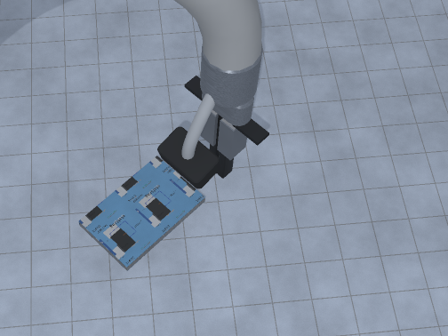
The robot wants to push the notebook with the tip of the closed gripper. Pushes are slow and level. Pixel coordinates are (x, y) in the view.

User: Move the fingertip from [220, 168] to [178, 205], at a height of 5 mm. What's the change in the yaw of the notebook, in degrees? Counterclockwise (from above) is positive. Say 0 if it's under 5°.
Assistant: -6
